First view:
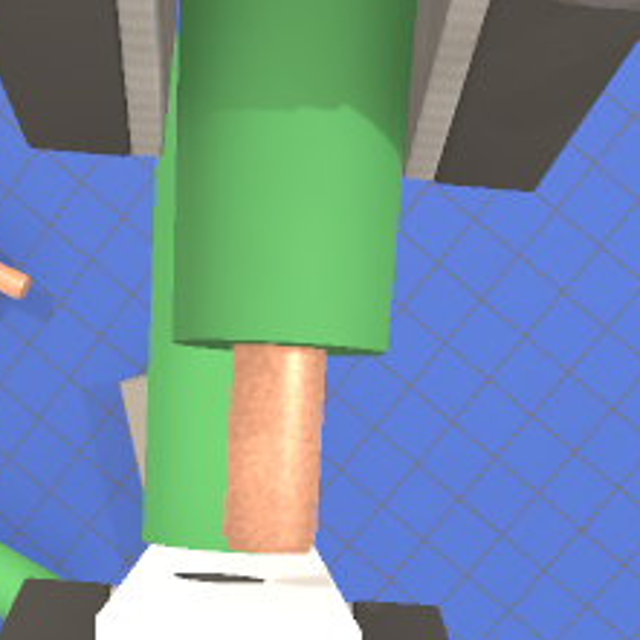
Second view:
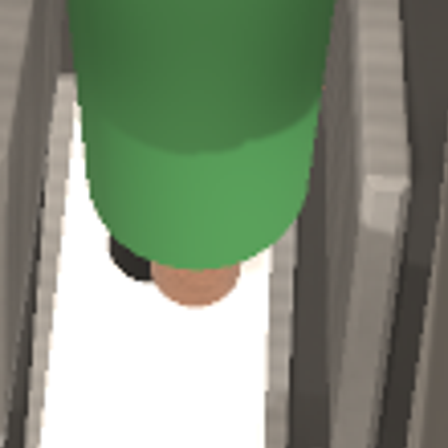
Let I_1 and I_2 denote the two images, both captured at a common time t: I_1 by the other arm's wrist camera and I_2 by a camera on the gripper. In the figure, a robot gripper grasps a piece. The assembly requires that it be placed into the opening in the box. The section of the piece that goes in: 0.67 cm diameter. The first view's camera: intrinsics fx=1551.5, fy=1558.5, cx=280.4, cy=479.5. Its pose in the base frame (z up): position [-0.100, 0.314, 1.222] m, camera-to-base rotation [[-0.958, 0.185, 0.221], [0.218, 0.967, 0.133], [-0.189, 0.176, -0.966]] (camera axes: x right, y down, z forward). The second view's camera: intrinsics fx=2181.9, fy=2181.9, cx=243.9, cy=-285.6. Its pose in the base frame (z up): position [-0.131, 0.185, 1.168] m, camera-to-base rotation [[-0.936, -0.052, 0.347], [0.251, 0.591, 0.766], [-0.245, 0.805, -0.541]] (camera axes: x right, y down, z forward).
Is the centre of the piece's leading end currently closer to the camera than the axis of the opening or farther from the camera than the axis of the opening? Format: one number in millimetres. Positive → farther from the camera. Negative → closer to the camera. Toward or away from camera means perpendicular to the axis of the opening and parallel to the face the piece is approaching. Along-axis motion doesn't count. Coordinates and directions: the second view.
-3.9
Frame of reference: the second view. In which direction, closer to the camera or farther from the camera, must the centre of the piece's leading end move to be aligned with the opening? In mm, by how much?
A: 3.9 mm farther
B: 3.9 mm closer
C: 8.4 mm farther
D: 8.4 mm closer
A
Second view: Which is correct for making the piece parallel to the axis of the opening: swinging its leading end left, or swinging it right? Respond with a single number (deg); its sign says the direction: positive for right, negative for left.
-0.9
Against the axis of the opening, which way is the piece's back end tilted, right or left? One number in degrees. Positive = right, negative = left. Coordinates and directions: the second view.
-0.9
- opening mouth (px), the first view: [219, 578]
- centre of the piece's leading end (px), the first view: [268, 550]
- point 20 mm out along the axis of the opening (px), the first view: [238, 308]
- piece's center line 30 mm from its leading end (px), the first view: [291, 130]
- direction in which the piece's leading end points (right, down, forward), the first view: [-0.05, 1.00, 0.03]
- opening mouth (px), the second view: [152, 241]
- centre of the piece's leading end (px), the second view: [195, 272]
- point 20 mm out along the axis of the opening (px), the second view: [156, 100]
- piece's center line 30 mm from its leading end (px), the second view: [200, 42]
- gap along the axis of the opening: 2.6 mm
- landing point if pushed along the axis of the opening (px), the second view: [194, 289]
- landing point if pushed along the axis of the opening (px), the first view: [266, 586]
